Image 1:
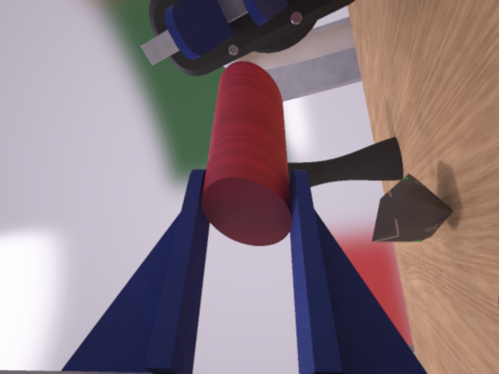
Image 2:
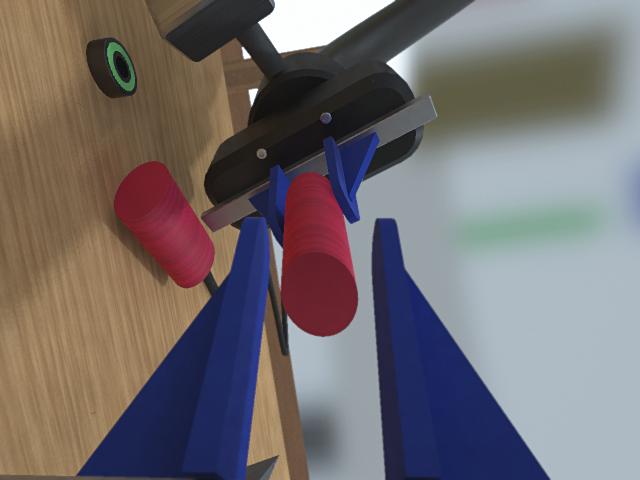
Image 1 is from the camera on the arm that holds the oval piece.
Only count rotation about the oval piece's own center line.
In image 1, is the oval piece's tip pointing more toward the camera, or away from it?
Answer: away

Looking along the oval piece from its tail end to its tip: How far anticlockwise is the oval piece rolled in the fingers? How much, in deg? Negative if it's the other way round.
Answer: 19.5

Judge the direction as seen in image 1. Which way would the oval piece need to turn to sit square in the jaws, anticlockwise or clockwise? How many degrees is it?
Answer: 19.5 degrees clockwise

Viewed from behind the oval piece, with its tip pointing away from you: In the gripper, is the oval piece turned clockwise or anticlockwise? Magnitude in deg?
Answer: 19.5 degrees anticlockwise

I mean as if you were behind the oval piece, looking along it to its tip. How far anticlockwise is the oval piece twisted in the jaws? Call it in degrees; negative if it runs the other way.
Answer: 19.5
